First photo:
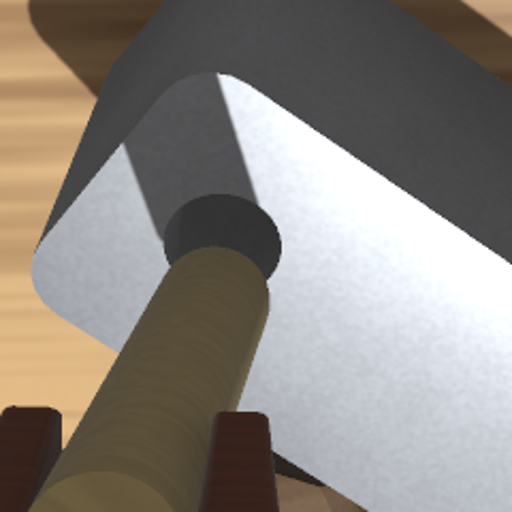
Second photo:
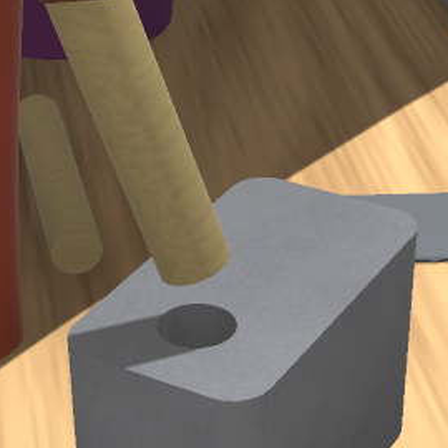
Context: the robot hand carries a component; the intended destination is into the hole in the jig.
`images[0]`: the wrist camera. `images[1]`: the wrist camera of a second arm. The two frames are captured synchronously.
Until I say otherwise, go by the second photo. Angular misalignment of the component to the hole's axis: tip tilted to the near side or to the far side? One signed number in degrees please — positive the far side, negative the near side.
1
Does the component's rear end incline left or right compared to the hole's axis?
Left
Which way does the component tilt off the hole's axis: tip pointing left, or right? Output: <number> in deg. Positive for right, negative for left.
18
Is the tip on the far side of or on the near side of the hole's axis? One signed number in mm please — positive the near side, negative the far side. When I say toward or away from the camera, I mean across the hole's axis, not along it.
0
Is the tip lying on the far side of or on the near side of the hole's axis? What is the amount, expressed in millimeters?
0 mm
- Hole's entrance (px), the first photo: (222, 245)
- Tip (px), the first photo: (214, 301)
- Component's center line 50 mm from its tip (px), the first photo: (131, 485)
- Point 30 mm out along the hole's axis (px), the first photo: (178, 428)
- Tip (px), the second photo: (194, 263)
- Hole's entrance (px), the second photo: (196, 325)
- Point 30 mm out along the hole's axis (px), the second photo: (193, 140)
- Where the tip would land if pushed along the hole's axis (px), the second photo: (196, 323)
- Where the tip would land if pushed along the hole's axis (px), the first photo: (227, 244)
